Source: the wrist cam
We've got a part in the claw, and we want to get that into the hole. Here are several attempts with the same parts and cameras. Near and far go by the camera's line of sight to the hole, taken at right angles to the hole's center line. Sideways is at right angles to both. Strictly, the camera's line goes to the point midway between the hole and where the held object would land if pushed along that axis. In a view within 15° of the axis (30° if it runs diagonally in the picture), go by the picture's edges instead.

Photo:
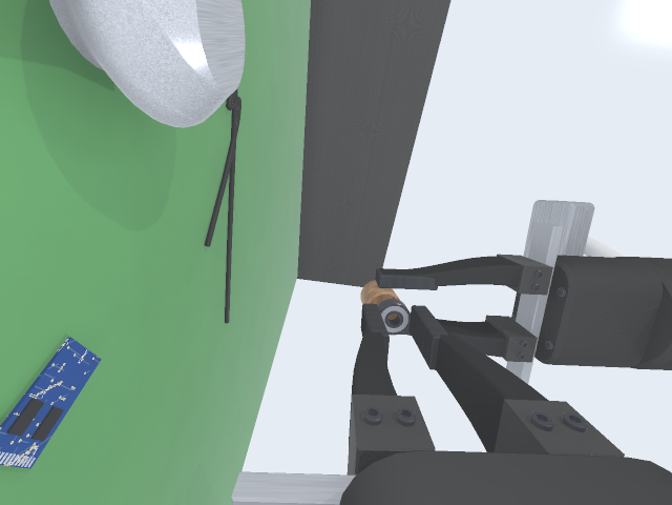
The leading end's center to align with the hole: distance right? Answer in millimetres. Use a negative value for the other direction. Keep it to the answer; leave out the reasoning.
-2.5

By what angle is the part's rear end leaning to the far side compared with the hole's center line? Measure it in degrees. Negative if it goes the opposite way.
-3

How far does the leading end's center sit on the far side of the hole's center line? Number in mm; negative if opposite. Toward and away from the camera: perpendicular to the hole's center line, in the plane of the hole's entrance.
1.5
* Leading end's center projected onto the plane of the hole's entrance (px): [389, 309]

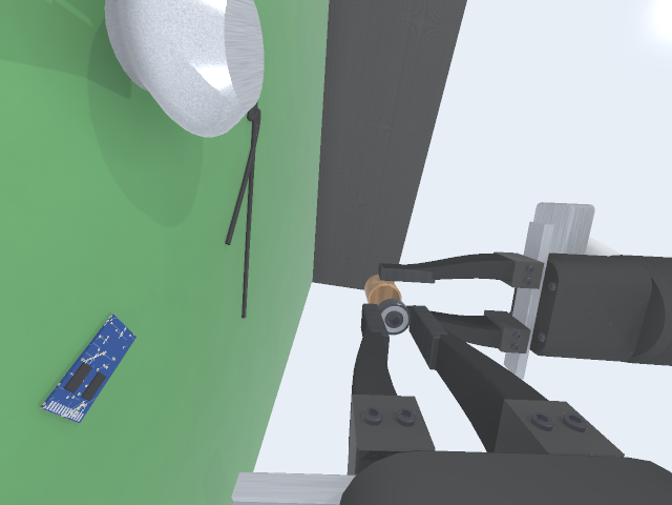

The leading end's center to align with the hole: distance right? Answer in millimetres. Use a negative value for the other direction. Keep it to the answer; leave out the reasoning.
0.0

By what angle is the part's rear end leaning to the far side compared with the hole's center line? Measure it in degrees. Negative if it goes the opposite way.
0

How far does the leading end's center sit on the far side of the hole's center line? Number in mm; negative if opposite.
0.0
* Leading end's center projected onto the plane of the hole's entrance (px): [384, 300]

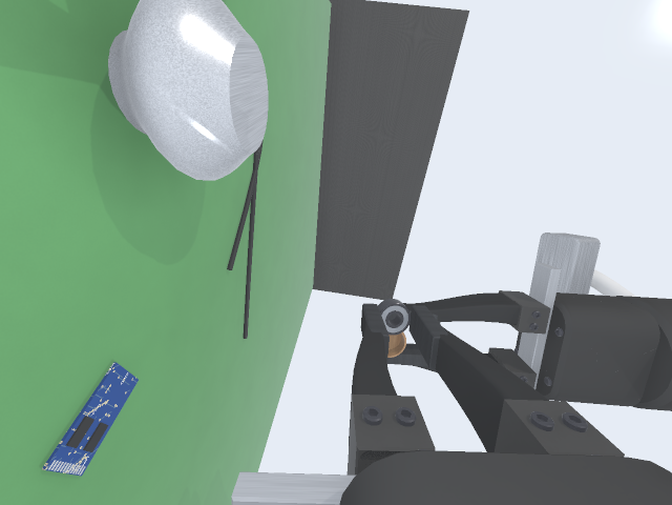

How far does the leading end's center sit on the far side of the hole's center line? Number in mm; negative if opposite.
-25.5
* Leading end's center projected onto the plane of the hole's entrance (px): [386, 304]

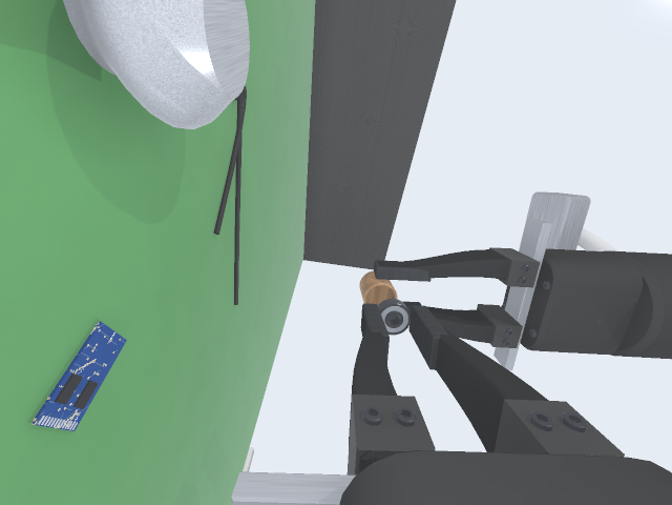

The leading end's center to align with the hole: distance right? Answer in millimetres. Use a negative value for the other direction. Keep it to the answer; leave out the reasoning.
-2.5

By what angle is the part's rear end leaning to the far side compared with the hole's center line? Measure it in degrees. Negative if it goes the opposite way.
-6
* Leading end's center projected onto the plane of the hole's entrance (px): [384, 297]

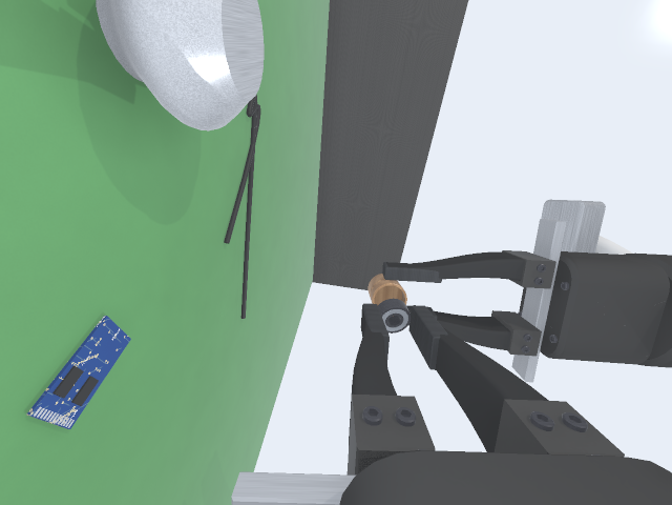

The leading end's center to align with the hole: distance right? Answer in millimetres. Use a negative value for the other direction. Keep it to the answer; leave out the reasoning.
2.4

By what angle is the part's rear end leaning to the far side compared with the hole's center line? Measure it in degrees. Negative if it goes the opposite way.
16

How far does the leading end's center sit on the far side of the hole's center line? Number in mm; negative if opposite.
0.1
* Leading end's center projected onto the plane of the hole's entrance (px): [386, 302]

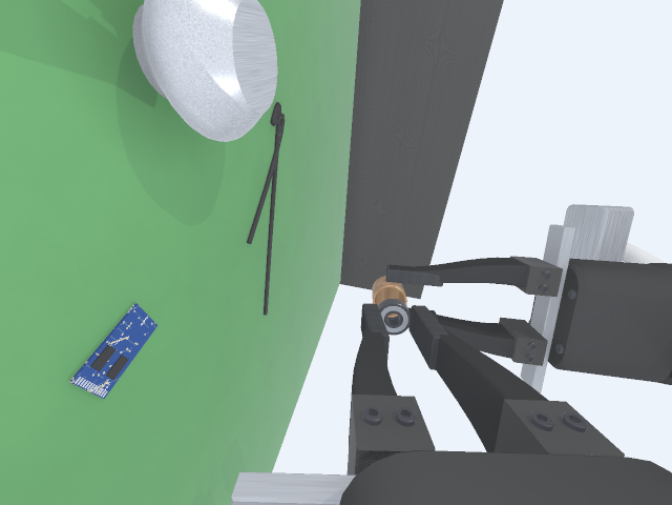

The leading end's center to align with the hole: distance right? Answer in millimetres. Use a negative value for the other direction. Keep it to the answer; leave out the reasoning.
-0.2

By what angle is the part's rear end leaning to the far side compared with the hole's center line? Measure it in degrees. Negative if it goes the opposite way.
0

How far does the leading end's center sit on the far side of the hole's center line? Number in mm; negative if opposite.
-0.1
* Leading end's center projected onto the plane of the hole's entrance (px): [390, 301]

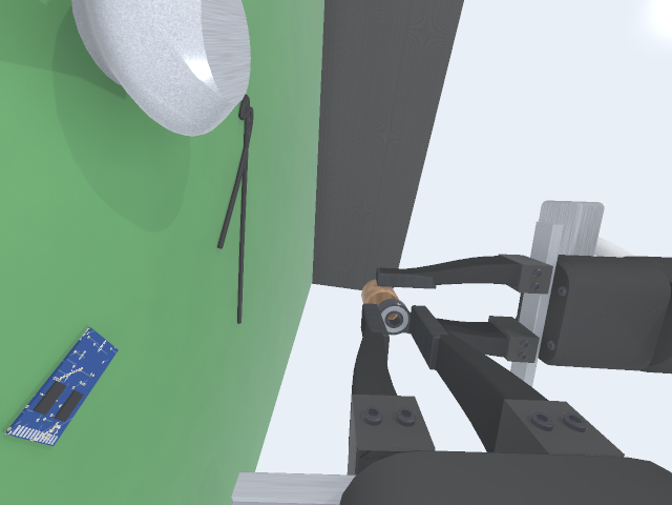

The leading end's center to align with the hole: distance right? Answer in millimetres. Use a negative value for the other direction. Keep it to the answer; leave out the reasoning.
-3.1

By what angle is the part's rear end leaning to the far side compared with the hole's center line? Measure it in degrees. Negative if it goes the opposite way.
0
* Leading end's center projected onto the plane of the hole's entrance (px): [388, 307]

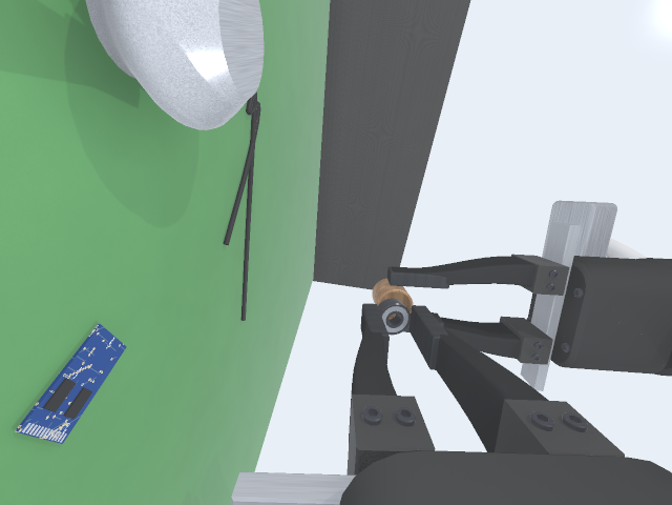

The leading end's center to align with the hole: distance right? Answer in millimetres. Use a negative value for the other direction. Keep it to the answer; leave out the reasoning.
4.4

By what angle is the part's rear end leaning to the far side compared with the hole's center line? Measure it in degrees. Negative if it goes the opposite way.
5
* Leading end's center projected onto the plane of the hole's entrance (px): [387, 308]
